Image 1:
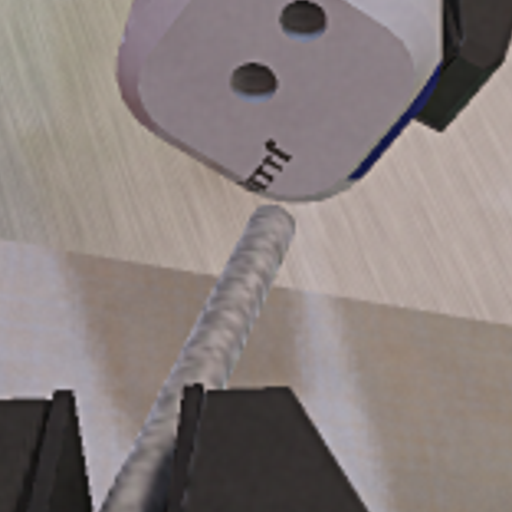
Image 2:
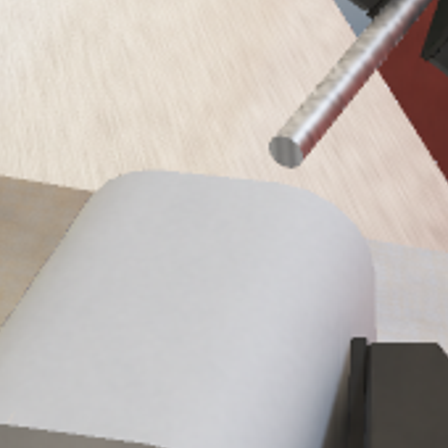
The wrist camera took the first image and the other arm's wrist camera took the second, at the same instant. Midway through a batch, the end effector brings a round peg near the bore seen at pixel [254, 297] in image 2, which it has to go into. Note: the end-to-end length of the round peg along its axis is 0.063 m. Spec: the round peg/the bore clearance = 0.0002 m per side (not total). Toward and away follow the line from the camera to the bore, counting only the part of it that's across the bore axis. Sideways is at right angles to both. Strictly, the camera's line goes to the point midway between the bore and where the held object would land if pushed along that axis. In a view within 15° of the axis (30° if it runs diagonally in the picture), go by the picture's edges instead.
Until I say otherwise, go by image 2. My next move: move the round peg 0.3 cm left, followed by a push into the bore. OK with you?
No. That move goes the wrong way. Swing the round peg's rear end 9° left and 8° away from the camera, pivoting on its tip. Shift the round peg 0.3 cm right. Then slide it straight in.
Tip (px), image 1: x=272, y=225
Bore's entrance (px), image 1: x=253, y=83
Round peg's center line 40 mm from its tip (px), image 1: x=144, y=491
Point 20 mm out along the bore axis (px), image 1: x=234, y=203
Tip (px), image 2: x=285, y=152
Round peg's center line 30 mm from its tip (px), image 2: x=397, y=16
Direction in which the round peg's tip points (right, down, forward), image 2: [-0.38, 0.52, -0.77]
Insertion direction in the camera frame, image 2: [-0.19, 0.50, -0.85]
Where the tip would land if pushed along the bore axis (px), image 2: x=221, y=280
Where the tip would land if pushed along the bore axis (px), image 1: x=290, y=88
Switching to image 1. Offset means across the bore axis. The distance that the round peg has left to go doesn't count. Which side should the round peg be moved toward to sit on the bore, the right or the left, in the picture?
left
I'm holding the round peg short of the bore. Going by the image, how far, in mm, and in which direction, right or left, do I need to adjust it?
3 mm, left
